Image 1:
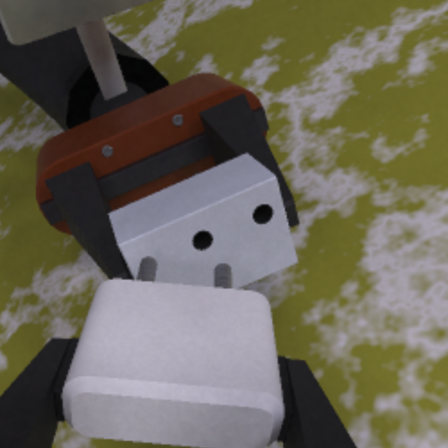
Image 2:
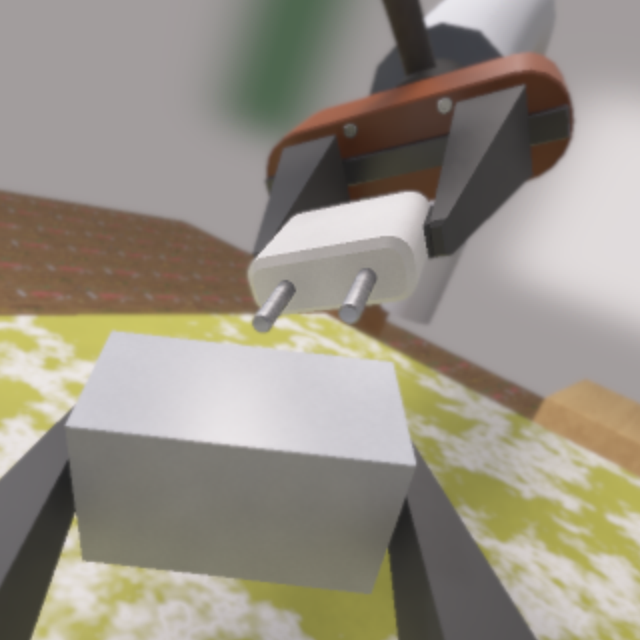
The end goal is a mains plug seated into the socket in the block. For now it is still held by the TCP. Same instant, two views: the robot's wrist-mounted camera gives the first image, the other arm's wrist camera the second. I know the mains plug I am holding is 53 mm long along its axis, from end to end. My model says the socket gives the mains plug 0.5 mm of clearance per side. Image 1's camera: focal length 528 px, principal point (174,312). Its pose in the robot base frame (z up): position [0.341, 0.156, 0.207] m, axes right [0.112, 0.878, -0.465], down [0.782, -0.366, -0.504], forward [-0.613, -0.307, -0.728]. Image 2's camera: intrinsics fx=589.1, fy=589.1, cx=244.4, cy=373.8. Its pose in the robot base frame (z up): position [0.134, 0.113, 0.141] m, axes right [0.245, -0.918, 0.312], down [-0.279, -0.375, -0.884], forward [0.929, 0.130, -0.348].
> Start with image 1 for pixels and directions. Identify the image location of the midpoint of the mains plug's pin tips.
(185,266)

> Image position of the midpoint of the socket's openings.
(232,227)

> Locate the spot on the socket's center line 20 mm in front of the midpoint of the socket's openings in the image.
(256,256)

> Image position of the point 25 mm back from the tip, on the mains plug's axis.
(180,325)

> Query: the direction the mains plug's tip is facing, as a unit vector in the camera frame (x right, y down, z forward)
[0.07, -0.59, 0.81]

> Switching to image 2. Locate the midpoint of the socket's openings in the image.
(203,382)

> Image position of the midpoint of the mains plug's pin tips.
(303,320)

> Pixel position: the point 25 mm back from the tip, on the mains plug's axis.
(333,270)

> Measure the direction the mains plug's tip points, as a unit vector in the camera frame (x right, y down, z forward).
[-0.36, 0.54, -0.76]

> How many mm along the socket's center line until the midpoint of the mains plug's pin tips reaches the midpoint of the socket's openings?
18 mm

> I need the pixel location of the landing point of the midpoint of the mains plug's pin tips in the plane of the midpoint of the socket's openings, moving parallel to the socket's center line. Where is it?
(303,372)

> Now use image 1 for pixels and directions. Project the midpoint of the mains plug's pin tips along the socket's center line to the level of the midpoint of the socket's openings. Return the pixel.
(171,238)

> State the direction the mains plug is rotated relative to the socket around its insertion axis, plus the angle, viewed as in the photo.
clockwise, 23°

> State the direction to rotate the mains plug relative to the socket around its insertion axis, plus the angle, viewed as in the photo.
counterclockwise, 23°

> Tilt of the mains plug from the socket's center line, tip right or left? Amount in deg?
16° right

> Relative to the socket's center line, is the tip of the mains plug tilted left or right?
Right

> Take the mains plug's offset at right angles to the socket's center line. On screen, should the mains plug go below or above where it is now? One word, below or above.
above

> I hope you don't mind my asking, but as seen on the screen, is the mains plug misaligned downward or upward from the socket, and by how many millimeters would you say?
Downward, 2 mm

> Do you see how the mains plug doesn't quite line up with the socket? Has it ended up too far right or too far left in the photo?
It's ended up too far left.

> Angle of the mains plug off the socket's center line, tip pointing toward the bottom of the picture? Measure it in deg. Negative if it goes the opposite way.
-5

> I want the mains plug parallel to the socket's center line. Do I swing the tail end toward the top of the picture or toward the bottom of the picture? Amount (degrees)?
5° up
